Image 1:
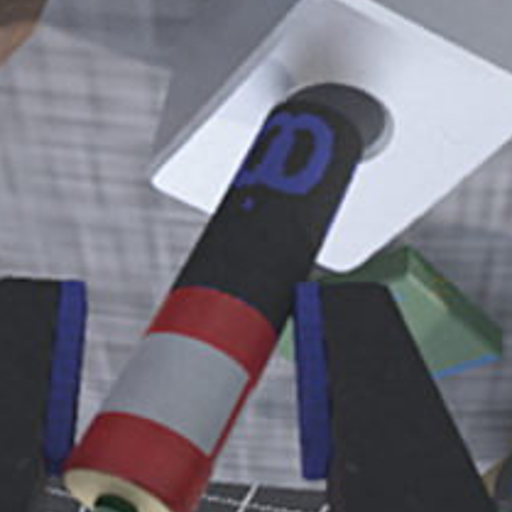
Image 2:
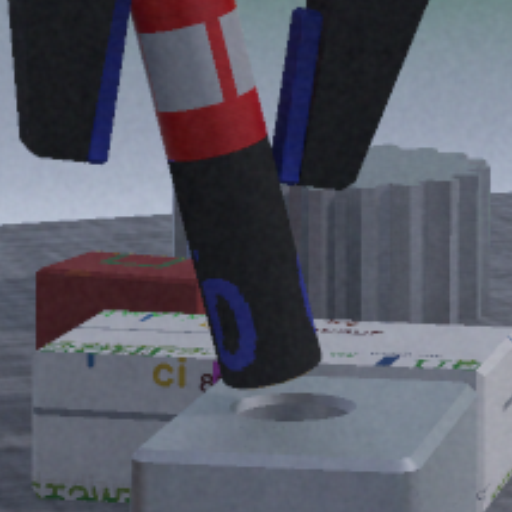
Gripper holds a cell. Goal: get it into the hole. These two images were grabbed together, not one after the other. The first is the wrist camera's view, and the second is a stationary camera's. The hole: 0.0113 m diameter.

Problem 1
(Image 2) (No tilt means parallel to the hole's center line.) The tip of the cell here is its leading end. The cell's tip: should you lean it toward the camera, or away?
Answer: toward
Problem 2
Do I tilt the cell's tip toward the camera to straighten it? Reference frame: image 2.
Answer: Yes.
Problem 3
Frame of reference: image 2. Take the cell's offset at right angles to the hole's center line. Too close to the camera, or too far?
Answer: Too far.
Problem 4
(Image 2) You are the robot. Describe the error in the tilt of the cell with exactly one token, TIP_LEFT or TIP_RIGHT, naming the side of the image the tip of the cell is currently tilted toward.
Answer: TIP_RIGHT
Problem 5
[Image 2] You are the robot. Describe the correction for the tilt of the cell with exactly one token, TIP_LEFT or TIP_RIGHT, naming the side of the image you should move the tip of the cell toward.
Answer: TIP_LEFT
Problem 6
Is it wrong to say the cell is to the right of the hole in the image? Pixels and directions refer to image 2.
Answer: Yes
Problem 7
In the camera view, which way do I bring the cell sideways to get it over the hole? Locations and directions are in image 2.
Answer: To the right
